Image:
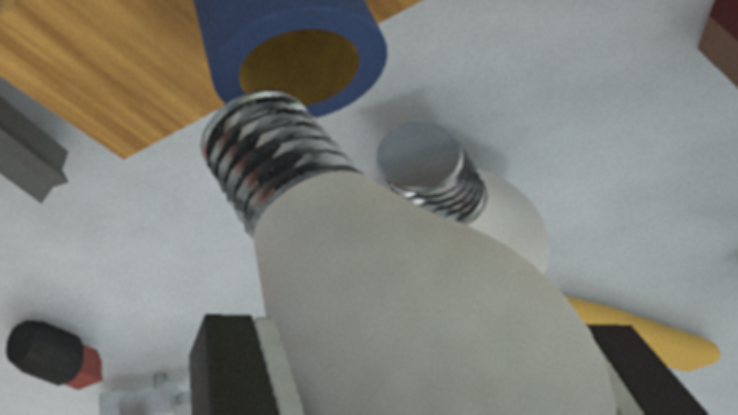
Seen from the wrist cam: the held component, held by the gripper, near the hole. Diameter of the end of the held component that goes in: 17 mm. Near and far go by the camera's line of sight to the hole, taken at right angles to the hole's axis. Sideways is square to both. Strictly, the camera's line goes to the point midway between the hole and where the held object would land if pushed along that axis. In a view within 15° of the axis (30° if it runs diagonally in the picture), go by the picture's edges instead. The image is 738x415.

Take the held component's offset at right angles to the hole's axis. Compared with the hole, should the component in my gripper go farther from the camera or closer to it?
It should go closer to the camera.
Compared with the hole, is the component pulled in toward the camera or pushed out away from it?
Pushed out
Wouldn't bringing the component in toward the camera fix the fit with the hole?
Yes
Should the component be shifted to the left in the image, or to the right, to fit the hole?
It should be shifted to the right.
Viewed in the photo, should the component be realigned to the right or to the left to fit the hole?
Right
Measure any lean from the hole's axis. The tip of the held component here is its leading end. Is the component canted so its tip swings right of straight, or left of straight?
Left
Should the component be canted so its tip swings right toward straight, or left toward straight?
Right
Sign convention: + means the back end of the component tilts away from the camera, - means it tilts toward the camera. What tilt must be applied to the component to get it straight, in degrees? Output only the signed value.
+2
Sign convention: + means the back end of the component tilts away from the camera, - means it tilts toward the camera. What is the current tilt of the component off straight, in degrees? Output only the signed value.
-2
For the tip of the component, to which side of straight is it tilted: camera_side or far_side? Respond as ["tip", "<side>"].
["tip", "far_side"]
